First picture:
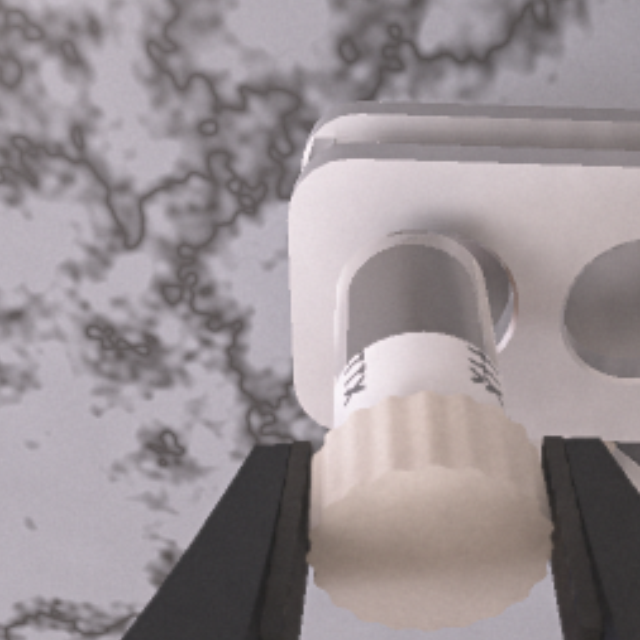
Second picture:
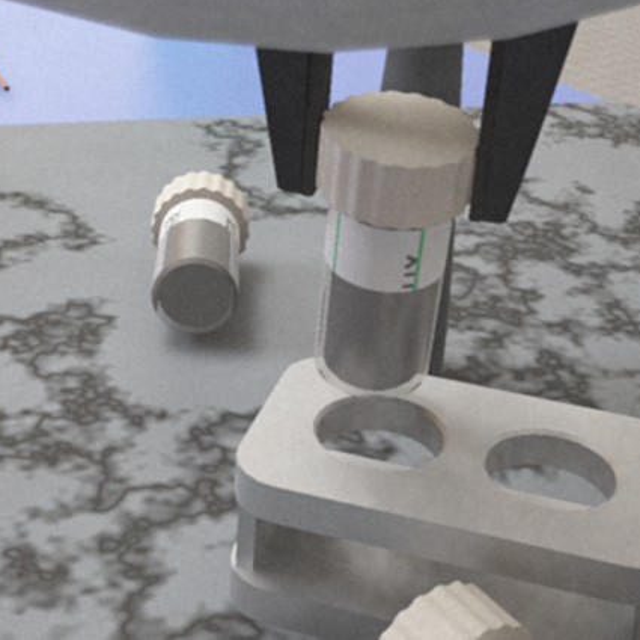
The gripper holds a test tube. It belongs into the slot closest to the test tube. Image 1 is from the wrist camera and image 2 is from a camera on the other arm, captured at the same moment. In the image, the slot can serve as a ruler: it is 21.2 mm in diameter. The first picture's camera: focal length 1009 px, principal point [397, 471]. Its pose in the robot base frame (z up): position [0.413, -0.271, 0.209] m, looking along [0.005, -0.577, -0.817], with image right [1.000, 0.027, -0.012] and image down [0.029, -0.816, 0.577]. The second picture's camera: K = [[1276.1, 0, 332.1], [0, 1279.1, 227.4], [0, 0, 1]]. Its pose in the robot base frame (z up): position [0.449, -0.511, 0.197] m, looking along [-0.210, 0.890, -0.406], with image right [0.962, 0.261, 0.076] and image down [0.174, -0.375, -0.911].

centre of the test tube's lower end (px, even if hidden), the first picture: [410, 292]

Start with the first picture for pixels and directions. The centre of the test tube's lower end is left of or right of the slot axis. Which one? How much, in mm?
left, 4 mm

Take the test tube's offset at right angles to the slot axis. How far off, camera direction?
6 mm too close to the camera.

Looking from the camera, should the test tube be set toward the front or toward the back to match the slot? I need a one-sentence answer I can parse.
It should be set toward the back.
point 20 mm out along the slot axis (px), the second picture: [392, 324]
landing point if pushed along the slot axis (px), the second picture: [366, 407]

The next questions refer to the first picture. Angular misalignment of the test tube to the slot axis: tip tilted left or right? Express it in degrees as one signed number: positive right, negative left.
-2
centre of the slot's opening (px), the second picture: [380, 430]
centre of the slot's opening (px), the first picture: [437, 309]
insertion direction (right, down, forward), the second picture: [-0.08, 0.91, 0.41]
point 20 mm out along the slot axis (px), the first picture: [441, 381]
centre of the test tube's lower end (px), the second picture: [370, 366]
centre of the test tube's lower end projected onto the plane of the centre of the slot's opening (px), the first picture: [410, 266]
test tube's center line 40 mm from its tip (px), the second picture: [397, 159]

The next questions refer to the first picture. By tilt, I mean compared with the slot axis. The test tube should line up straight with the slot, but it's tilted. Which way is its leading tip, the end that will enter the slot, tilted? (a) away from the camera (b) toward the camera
b
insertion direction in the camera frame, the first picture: [0.01, -0.58, 0.82]
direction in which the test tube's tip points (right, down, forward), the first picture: [-0.03, -0.69, 0.72]
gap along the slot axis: 8 mm
